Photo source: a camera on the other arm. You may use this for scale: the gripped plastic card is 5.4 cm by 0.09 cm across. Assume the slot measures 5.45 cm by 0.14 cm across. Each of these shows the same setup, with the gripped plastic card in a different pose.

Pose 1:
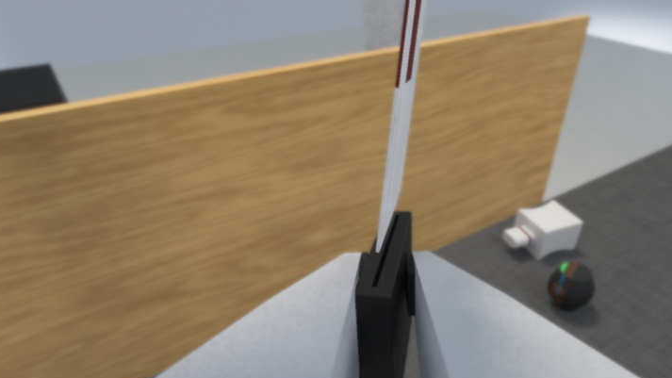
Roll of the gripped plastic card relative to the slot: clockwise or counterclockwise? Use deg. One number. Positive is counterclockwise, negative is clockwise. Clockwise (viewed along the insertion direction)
0

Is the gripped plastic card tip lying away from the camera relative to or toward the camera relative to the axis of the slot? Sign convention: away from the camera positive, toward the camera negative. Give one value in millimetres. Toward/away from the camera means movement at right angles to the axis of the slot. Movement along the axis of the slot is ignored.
8.5

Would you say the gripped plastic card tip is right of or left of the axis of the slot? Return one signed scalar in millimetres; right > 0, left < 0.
0.9

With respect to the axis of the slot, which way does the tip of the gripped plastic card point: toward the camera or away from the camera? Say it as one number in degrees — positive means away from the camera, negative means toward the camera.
1

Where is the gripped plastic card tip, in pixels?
(390, 217)

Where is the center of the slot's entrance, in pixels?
(387, 244)

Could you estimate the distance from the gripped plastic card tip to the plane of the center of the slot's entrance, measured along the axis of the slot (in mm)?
5.5

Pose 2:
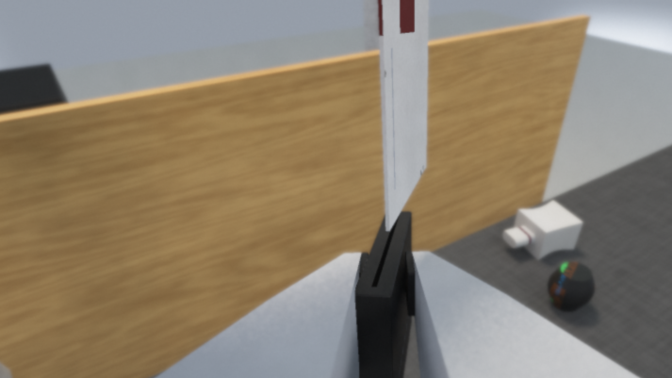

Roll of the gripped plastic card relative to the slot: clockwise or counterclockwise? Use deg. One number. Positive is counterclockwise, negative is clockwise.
-6

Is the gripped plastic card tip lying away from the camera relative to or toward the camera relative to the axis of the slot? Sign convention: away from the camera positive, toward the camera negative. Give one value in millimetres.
-1.1

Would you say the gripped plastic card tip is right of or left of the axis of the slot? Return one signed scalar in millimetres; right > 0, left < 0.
6.8

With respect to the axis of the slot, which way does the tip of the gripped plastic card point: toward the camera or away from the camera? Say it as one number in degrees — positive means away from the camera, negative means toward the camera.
2

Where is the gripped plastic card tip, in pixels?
(409, 193)

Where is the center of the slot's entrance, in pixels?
(387, 244)

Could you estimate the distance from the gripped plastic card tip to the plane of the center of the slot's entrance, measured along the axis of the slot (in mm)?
16.4

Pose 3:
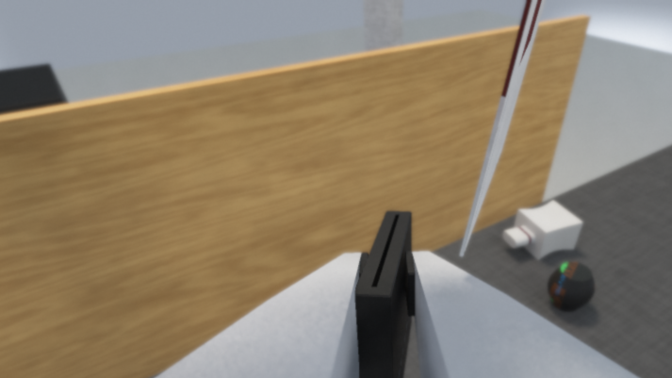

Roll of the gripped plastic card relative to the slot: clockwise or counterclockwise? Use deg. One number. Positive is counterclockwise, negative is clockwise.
-13

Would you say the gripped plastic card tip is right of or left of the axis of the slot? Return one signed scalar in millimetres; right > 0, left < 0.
28.3

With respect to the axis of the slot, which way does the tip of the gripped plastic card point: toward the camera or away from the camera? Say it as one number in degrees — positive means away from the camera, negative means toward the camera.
19

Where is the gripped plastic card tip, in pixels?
(483, 196)

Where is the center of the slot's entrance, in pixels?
(387, 244)

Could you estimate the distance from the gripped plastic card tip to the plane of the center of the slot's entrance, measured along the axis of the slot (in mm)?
15.3

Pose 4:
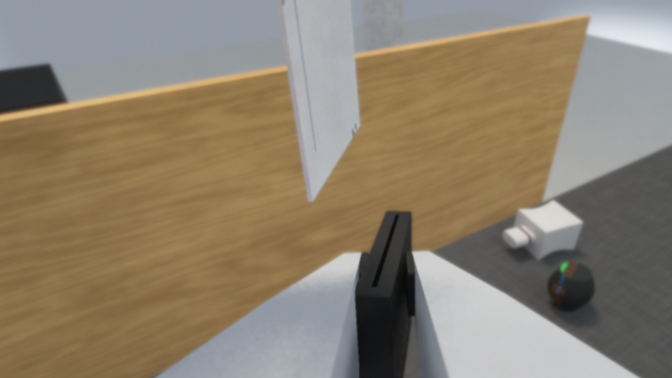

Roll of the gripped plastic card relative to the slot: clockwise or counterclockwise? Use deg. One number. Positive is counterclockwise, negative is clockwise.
0

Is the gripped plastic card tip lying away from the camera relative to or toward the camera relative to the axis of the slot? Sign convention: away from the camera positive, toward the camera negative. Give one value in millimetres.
-12.3

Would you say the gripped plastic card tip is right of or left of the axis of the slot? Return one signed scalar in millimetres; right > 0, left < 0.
-12.2

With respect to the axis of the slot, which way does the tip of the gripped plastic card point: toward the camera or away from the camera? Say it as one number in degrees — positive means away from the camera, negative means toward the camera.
7

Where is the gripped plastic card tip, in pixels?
(339, 156)

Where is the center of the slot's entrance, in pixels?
(387, 244)

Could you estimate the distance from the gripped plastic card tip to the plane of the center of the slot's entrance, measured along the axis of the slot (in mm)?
30.2

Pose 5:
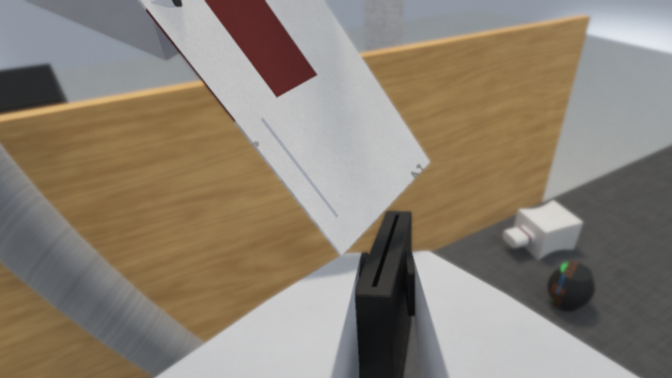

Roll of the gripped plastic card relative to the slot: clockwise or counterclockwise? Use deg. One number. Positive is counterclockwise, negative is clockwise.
-28

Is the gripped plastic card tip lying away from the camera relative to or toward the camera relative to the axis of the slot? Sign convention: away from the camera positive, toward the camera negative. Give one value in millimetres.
2.8

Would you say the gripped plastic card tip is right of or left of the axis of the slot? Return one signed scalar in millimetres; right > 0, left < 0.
1.3

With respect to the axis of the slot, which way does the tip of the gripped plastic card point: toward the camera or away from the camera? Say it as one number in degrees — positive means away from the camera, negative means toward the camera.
-6

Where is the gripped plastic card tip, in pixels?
(391, 203)

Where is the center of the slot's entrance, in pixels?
(387, 244)

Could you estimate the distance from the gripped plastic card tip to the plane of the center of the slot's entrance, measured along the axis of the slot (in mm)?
12.3

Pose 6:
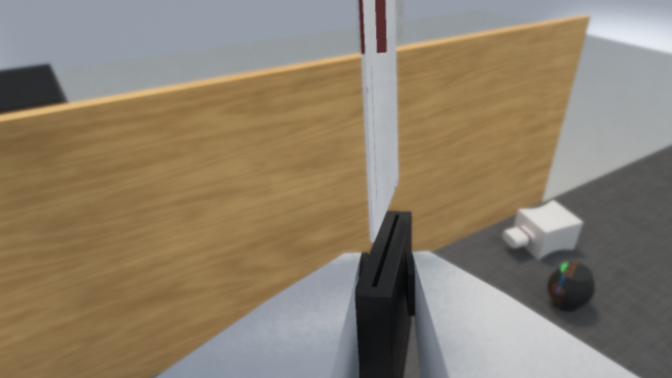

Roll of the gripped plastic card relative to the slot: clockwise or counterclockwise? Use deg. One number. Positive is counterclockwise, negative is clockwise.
0

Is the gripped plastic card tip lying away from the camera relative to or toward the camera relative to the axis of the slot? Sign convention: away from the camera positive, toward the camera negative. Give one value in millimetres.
0.0

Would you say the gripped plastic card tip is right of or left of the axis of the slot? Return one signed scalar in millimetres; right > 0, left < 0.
0.0

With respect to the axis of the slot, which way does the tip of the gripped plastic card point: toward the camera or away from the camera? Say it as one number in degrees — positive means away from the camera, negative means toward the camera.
0

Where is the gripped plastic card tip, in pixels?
(386, 207)

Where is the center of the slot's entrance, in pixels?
(387, 244)

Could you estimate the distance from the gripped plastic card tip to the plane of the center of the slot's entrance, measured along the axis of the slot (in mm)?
12.1

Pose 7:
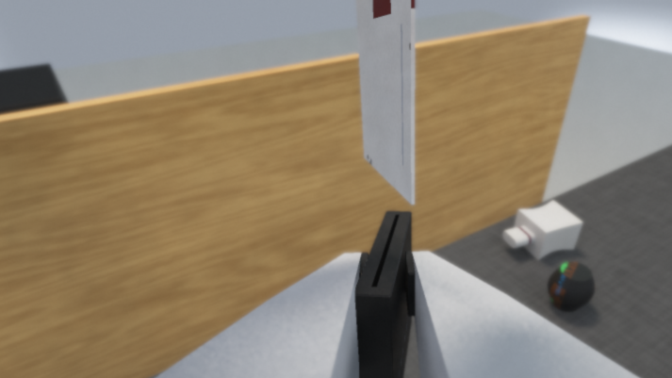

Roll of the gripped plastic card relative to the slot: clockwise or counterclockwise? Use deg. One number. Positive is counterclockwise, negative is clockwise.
23

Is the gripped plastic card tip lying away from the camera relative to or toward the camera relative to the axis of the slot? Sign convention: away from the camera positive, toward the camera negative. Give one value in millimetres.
3.6

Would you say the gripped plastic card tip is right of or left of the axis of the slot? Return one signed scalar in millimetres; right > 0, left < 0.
-0.3

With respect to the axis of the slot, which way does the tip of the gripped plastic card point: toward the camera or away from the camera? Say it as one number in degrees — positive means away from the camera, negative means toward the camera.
0

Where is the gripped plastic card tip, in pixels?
(384, 177)

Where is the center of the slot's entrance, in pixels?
(387, 244)

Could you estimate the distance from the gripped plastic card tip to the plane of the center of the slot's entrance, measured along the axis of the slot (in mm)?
20.1

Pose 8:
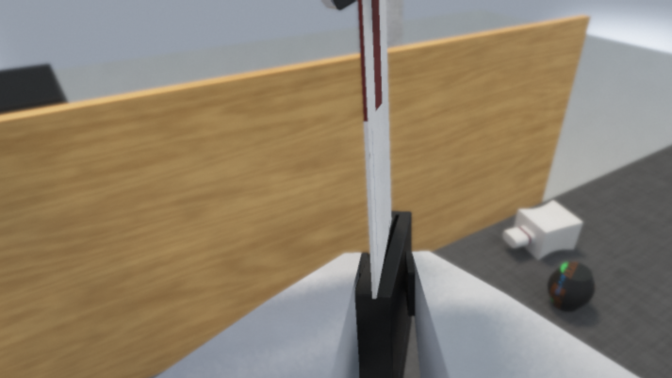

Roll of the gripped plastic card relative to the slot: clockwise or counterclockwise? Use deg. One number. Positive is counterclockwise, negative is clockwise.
3

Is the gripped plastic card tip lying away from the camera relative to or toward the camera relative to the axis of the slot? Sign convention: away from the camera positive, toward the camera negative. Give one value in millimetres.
-6.4

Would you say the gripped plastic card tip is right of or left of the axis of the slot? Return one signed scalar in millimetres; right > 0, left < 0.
-1.4

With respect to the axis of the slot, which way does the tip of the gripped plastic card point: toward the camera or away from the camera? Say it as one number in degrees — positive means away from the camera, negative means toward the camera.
0

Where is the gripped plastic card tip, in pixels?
(383, 252)

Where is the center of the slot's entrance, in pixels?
(387, 244)

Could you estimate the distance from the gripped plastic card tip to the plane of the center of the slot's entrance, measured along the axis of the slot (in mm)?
0.1
